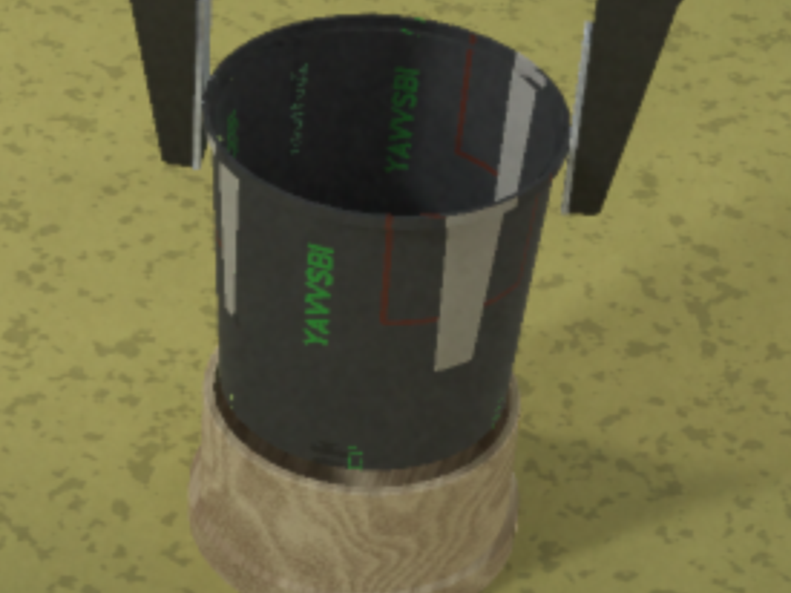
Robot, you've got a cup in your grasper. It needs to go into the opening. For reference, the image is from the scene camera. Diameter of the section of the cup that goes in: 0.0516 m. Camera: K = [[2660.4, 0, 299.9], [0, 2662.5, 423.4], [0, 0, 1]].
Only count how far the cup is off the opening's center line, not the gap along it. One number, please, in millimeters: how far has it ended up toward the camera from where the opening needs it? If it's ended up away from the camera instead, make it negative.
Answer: +2.0 mm
